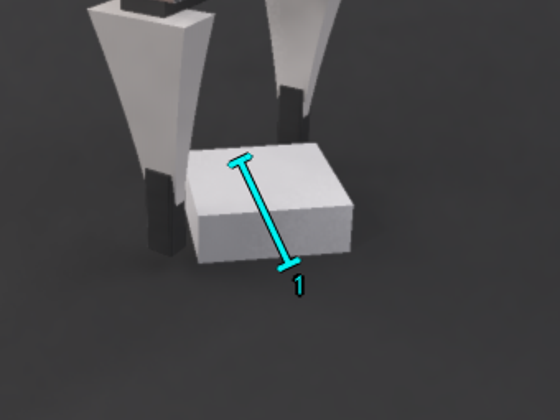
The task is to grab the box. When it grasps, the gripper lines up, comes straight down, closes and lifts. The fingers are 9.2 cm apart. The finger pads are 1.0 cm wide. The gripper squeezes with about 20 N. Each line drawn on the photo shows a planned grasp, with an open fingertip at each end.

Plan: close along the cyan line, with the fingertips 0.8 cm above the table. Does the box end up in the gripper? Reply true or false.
true
